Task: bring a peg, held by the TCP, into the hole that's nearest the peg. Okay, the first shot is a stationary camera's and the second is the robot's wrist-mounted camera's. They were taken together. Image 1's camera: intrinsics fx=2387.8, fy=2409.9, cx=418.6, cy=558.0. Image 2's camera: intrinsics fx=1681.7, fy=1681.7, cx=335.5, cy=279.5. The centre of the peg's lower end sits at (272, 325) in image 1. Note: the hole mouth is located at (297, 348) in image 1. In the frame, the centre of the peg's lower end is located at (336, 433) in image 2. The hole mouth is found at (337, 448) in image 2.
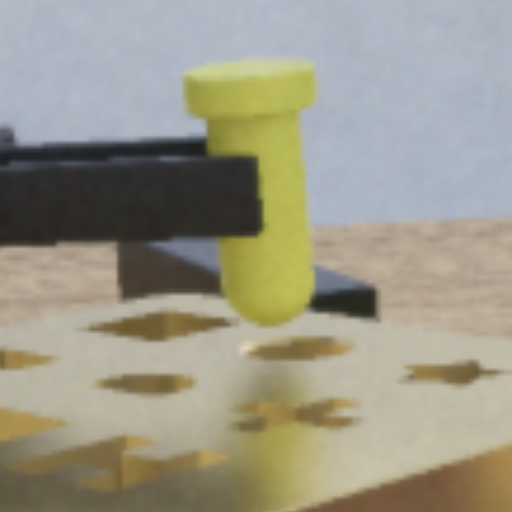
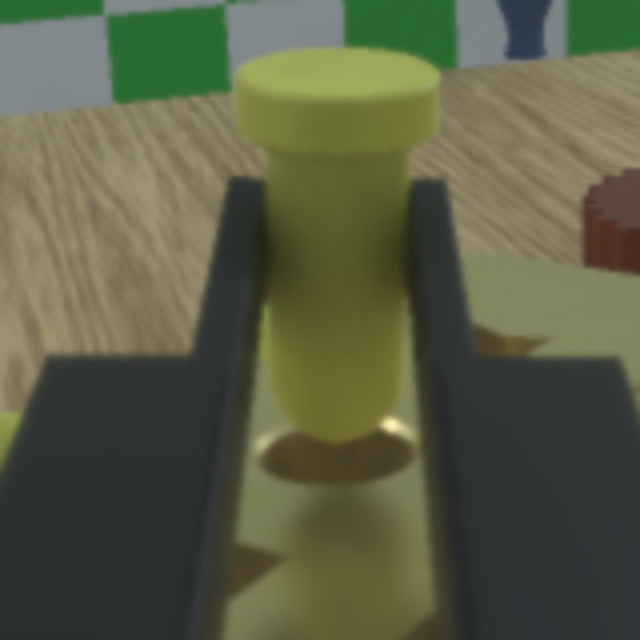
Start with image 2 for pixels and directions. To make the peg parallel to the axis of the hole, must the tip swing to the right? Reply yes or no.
yes
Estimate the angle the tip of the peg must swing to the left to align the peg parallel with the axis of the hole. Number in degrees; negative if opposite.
-3
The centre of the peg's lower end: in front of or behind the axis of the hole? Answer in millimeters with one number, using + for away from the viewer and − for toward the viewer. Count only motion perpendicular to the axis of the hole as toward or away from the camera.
-4.2
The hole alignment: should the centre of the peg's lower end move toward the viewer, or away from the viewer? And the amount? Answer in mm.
away, 4.2 mm
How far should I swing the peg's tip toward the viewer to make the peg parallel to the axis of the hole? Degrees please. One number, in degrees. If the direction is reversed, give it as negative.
2
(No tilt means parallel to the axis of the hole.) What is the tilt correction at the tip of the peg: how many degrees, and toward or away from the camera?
2° toward the camera
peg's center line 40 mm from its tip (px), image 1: (249, 82)
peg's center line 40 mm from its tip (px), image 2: (337, 92)
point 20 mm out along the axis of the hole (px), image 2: (328, 287)
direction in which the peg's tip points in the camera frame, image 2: [0.00, 0.93, 0.36]
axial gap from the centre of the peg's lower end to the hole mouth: 3.9 mm
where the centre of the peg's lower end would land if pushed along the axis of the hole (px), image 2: (338, 464)
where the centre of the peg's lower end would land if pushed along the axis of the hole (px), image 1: (273, 348)
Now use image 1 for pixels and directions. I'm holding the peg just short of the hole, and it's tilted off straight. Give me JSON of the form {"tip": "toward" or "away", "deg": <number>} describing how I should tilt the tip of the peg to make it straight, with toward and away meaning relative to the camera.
{"tip": "toward", "deg": 3}
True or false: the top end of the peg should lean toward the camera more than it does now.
False
